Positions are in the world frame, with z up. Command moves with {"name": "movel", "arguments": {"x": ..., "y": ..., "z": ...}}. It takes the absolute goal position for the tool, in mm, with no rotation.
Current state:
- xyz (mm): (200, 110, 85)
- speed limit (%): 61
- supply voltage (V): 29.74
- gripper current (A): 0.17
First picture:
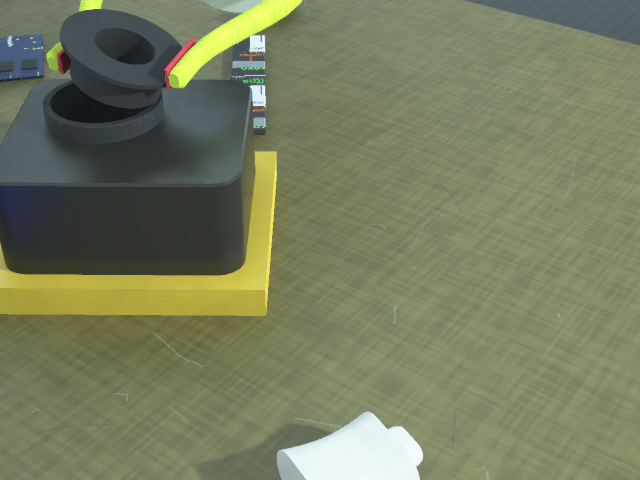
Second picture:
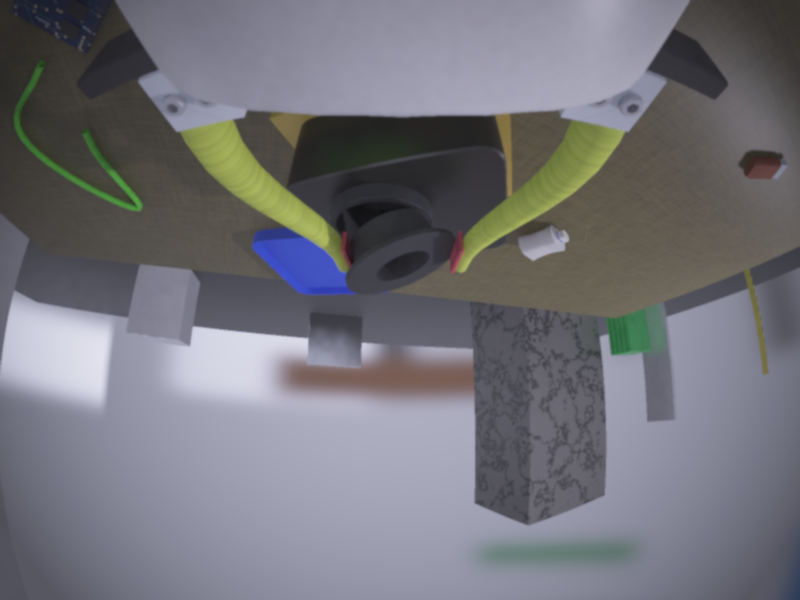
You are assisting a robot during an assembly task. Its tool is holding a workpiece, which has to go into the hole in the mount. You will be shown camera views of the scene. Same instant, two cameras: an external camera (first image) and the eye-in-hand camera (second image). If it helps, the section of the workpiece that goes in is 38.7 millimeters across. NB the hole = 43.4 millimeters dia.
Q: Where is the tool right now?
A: (200, 110, 85)

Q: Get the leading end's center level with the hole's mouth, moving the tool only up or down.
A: {"name": "movel", "arguments": {"x": 200, "y": 110, "z": 78}}

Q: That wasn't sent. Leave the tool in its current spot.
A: {"name": "movel", "arguments": {"x": 200, "y": 110, "z": 85}}
